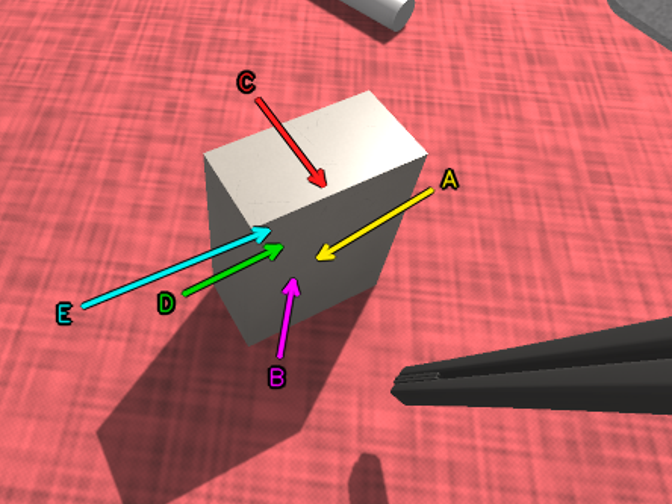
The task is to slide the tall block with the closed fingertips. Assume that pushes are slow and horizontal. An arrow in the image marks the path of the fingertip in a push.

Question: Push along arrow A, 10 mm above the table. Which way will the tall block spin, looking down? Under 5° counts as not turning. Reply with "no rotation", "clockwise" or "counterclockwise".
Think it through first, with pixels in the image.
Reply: The push goes from (431, 190) to (319, 257).
In the image, it goes mostly left.
The center of mass is at (303, 229). Projected to the push's height, it's at (297, 271).
The push's line passes through the center of mass.
Pushing left, through the center of mass, slides it with almost no turn.
Answer: no rotation
